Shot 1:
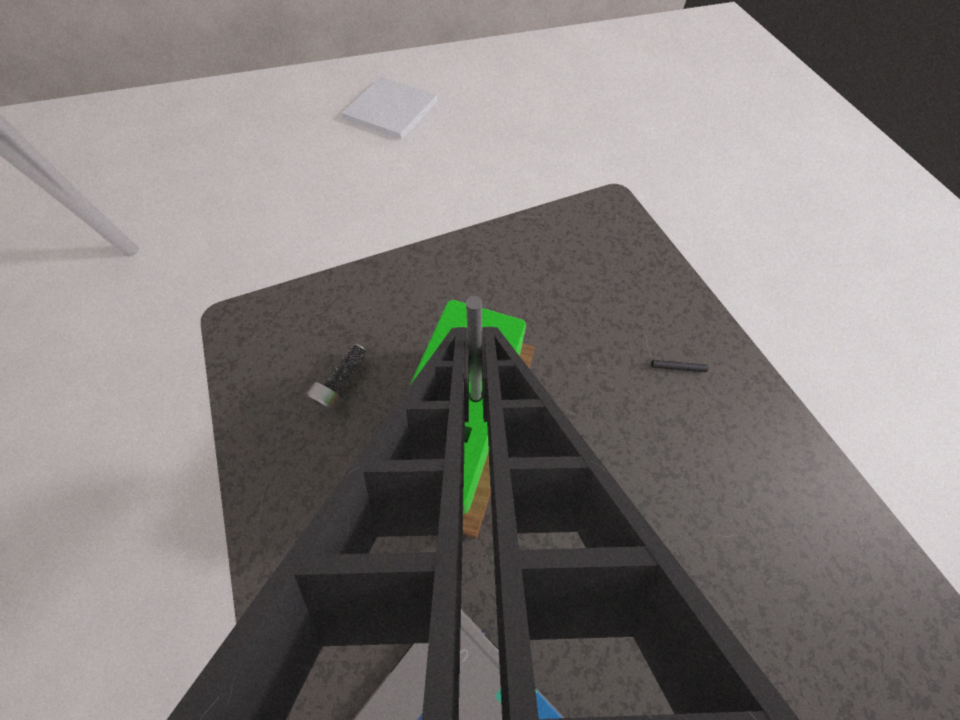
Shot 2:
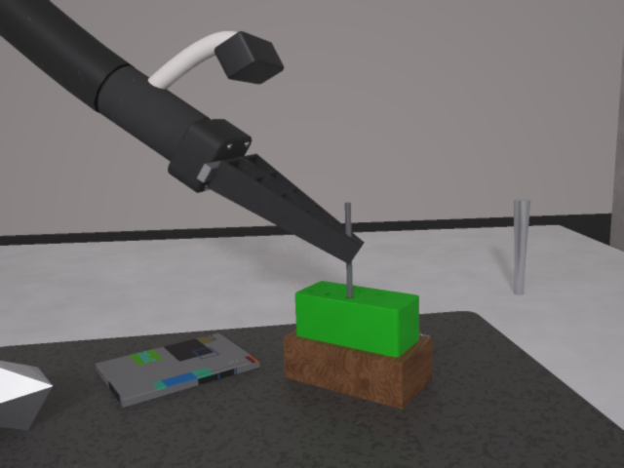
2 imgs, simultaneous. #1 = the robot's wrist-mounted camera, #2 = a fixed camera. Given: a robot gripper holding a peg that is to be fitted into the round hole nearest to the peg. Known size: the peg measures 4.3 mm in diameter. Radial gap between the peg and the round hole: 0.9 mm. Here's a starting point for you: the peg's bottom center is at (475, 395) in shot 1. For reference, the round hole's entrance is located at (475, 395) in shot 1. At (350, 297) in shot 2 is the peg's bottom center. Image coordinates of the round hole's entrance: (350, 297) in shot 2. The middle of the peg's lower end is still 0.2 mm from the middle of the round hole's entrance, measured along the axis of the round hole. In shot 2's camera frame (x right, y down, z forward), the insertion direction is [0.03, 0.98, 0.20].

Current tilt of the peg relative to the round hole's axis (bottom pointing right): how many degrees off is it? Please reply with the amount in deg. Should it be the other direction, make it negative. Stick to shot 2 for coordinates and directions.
0
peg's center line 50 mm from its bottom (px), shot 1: (474, 338)
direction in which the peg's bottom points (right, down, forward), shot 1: [-0.01, 0.45, 0.90]
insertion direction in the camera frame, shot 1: [-0.01, 0.45, 0.89]
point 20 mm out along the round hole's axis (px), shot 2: (349, 270)
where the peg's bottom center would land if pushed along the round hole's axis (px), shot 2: (350, 297)
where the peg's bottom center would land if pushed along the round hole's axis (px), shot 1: (475, 395)
